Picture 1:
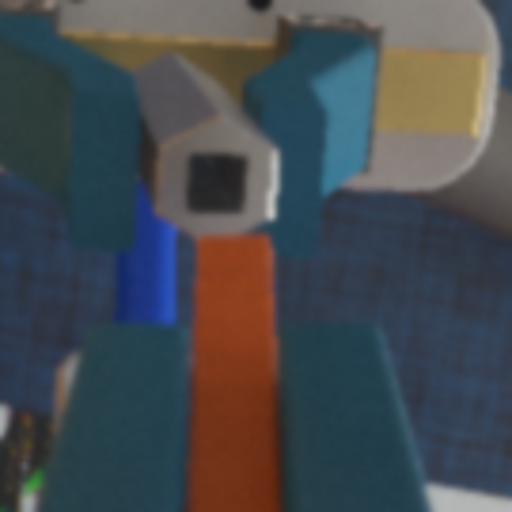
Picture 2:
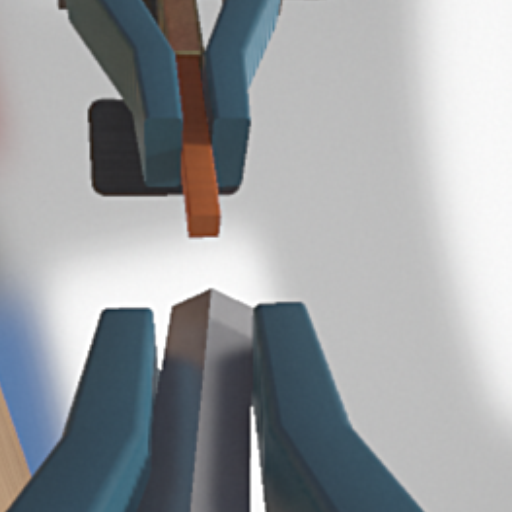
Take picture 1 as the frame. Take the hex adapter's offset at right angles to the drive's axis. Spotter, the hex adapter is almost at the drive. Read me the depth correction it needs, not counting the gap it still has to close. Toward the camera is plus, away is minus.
+8.0 mm
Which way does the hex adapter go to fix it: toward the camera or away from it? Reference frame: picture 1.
Toward the camera, 8.0 mm.
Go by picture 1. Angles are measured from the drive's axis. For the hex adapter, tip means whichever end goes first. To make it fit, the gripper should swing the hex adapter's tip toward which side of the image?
Left
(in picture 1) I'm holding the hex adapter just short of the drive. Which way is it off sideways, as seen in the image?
Left.
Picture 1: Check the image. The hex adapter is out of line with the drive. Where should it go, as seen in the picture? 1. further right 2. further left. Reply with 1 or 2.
1
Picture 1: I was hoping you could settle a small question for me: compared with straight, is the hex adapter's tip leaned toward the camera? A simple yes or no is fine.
Yes
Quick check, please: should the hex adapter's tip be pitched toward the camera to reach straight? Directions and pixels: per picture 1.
No
